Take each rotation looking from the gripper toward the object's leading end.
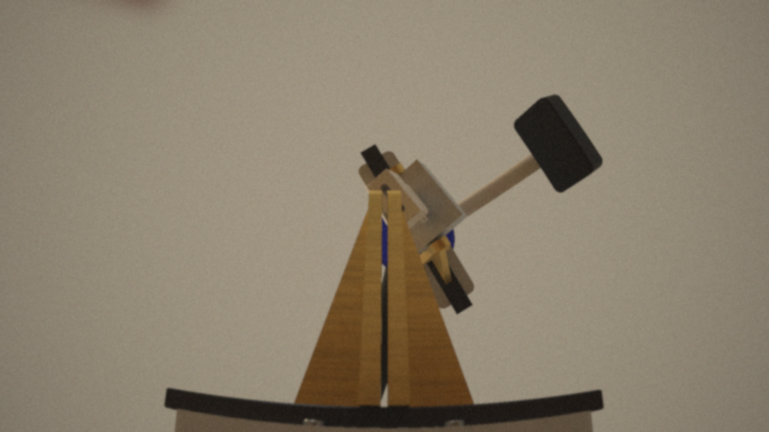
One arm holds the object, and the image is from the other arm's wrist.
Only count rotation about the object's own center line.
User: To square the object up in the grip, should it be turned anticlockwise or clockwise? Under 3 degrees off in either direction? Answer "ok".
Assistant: anticlockwise

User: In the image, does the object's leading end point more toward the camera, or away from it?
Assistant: toward
